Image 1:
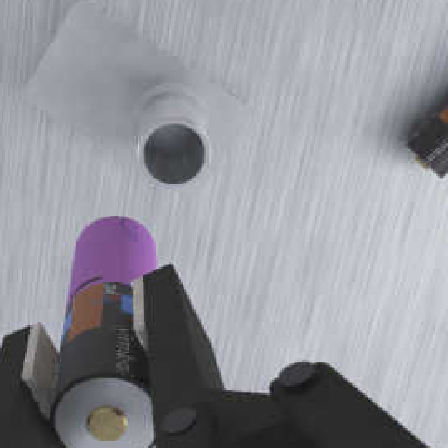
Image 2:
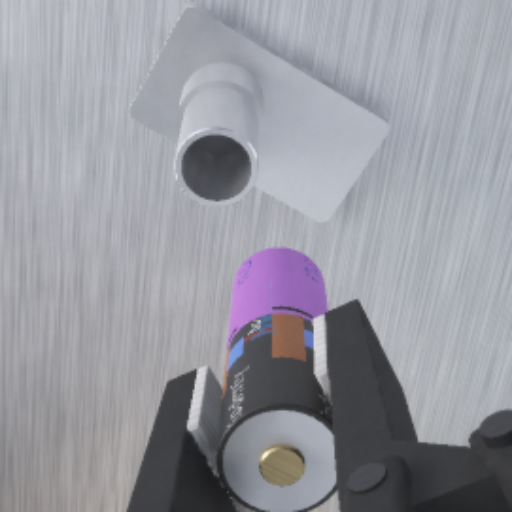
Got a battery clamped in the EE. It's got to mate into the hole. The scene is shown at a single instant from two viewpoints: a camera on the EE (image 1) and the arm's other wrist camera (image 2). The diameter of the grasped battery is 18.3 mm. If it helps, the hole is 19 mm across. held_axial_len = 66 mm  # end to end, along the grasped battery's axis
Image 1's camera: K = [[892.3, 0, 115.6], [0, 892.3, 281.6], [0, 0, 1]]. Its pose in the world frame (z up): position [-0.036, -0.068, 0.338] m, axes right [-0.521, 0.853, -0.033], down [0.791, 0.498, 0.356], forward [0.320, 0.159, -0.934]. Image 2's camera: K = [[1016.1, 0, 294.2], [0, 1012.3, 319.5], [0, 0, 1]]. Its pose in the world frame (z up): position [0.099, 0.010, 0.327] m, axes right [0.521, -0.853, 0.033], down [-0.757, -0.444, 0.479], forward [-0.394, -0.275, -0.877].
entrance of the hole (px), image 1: (174, 154)
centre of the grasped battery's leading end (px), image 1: (115, 253)
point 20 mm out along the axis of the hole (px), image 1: (176, 170)
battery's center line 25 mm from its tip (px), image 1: (112, 304)
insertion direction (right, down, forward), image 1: [0.03, -0.36, 0.93]
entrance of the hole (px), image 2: (216, 168)
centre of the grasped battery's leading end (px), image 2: (279, 290)
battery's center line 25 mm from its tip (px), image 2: (280, 342)
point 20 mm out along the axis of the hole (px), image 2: (213, 195)
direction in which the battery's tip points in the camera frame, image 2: [-0.02, -0.40, 0.92]
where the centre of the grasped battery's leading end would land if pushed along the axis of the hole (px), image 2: (273, 152)
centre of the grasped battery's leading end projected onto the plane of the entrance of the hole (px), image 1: (124, 167)

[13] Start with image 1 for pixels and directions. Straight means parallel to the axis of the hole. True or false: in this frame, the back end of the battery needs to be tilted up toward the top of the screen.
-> True

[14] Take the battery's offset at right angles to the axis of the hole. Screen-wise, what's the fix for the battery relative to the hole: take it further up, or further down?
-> Take it further up on the screen.

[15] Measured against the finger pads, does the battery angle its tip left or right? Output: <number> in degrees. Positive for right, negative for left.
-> +2

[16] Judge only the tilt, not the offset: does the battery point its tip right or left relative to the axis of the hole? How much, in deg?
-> 1 degree left
